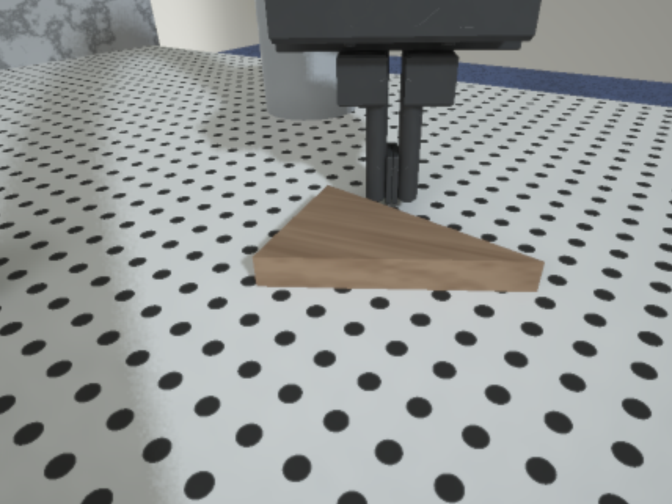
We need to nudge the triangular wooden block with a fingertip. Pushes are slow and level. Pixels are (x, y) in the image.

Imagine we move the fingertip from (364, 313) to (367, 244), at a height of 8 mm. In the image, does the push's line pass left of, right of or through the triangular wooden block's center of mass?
Through it

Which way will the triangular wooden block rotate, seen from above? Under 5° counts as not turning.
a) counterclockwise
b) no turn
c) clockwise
b
